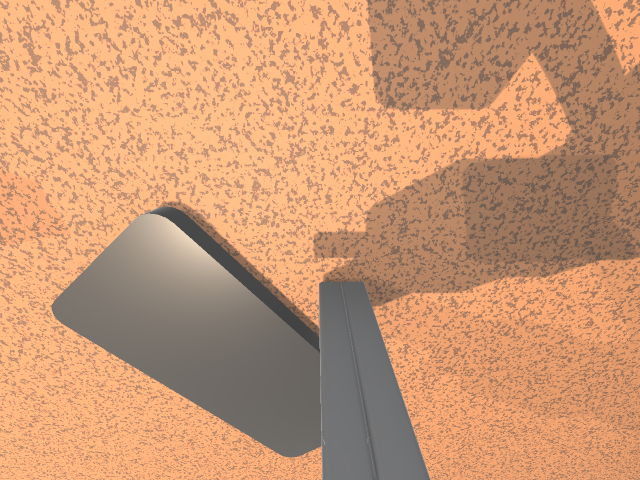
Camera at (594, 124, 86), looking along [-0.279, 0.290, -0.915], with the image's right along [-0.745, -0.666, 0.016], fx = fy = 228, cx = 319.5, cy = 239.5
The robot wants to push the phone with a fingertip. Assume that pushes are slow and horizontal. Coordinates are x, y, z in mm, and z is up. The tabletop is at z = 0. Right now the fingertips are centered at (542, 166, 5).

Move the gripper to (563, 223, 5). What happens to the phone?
It slides, and turns counterclockwise by about 15° (seen from above).

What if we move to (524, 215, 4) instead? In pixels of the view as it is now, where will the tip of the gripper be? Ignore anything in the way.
(301, 375)

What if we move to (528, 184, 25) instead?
(340, 379)
